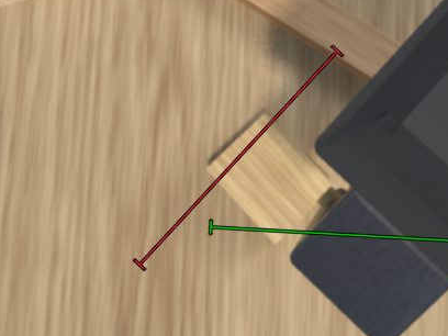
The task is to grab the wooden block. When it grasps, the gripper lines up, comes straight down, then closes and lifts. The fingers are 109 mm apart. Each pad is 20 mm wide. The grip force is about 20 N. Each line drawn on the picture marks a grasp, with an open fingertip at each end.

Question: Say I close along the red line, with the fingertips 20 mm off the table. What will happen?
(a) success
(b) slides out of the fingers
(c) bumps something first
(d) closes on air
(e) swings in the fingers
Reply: d
